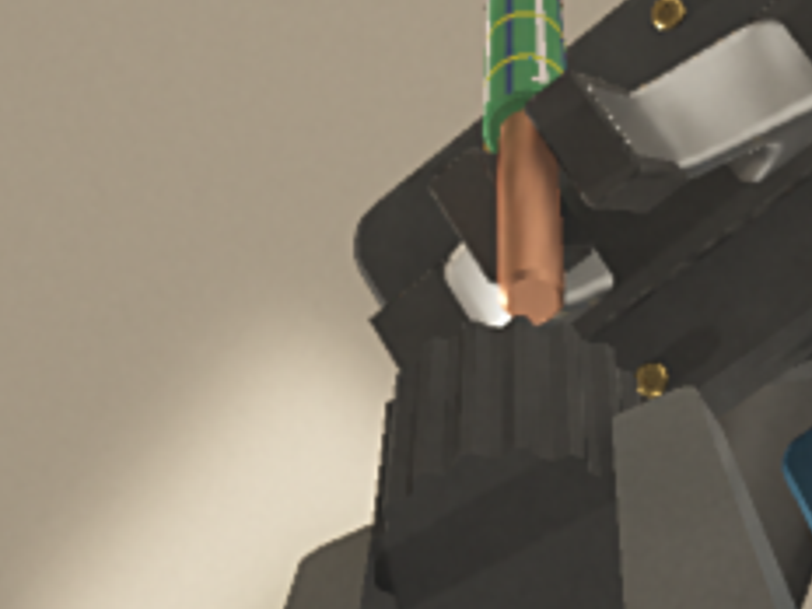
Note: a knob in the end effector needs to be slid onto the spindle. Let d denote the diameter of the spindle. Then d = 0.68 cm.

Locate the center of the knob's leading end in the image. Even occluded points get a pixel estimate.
[515, 419]
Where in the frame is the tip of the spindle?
[532, 300]
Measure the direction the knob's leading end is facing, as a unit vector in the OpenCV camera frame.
[0.00, -0.48, 0.88]
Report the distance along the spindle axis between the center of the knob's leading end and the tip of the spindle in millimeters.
21.3 mm
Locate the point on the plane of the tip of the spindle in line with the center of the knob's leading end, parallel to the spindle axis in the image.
[514, 274]
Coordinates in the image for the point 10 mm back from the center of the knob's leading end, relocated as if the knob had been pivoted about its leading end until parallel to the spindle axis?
[515, 505]
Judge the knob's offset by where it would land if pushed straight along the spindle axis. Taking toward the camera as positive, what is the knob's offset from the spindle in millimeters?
3.2 mm
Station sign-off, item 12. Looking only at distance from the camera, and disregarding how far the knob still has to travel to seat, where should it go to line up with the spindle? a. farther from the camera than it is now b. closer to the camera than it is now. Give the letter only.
a
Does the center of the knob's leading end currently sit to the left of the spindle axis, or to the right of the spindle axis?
left
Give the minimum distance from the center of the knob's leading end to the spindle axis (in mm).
3.6 mm
